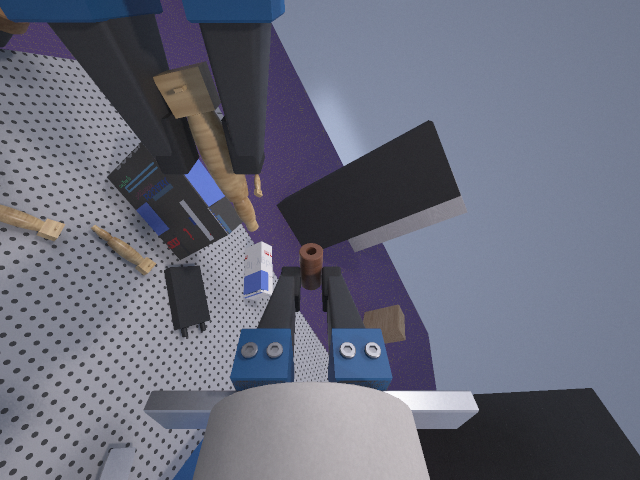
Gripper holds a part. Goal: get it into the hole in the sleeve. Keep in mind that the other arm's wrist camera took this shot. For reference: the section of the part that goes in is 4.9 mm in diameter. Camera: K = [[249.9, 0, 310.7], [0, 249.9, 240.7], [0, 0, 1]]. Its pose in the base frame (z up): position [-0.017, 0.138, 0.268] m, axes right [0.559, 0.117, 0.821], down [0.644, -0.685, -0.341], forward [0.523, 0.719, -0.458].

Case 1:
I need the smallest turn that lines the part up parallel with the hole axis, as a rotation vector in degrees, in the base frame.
[-1, 10, -2]
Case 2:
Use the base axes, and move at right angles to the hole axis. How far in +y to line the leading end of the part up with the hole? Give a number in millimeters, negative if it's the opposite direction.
-0.1
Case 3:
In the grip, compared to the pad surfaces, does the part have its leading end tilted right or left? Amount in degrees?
Right, 11°
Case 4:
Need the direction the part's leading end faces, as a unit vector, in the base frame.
[0.91, 0.04, -0.41]
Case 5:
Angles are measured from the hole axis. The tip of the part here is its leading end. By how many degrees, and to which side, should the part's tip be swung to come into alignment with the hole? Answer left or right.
10 degrees, left
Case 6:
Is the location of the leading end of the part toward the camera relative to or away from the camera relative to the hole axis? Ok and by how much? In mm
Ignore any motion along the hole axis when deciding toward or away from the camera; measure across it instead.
Away, 7.1 mm
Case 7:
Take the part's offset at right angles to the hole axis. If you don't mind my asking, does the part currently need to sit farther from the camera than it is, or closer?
closer
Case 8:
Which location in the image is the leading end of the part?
x=253, y=228
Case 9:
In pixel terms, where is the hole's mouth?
x=311, y=250
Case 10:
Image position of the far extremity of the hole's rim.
x=310, y=247
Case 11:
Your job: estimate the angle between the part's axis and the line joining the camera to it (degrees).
54°
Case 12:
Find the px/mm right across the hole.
2.1
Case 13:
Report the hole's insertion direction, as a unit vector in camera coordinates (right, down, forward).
[0.00, 0.72, 0.69]
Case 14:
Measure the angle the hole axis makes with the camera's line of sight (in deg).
44°
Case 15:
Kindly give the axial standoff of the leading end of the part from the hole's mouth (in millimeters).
11.6 mm
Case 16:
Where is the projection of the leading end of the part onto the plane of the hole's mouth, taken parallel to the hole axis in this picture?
x=257, y=246
